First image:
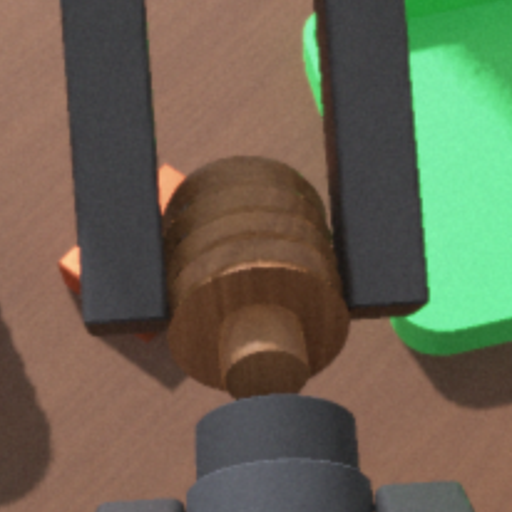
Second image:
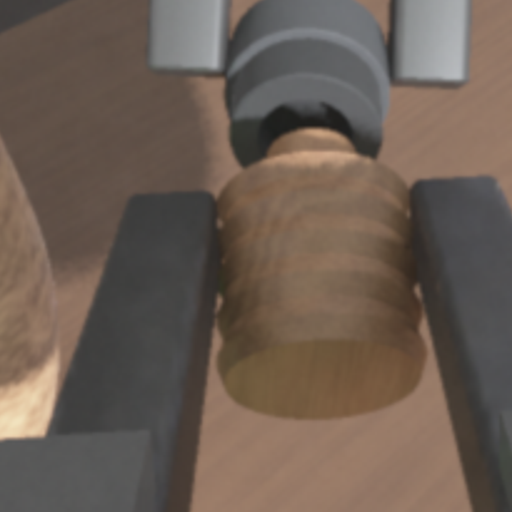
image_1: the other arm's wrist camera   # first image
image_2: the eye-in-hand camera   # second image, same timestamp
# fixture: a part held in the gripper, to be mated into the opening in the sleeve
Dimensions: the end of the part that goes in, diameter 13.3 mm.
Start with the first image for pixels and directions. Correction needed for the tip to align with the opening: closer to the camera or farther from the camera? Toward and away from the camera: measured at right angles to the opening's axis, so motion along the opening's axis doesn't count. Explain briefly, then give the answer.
The first image: tip at (266,378), opening at (275,425)
The second image: tip at (311,153), opening at (305,138)
Let g be the gap along the axis, d the offset away from the first image's camera, and s the offset to the right in the first image
s ≈ -0.8 mm
In the first image it looks 7.1 mm out along the axis: 0.93 g - 0.38 d = 7.1
In the second image it looks 2.3 mm out along the axis: 0.61 g + 0.79 d - 0.01 s = 2.3
Solving: g = 6.7 mm, d = -2.3 mm
Final answer: Farther
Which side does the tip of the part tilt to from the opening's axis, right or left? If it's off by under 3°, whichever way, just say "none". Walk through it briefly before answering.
Tip at (266,378)
30 mm back along its center line: (245,244)
If it were straight, that would be at (256,208)
The difference has a component of 12.9 px left
At about 6.16 px/mm, that's 12.9 / 6.16 = 2.1 mm
Its rear end leans asin(2.1 / 30) = 4° that way, so its tip points right
Final answer: Right
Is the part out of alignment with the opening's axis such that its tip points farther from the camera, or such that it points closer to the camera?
Closer
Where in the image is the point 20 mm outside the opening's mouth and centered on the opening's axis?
(267,307)
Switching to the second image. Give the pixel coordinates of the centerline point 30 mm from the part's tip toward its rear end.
(320,335)
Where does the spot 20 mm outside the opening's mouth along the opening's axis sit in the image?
(303,223)
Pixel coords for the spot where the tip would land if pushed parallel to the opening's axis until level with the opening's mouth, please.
(311,126)
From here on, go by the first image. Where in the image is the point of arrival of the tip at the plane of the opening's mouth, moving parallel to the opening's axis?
(269,420)
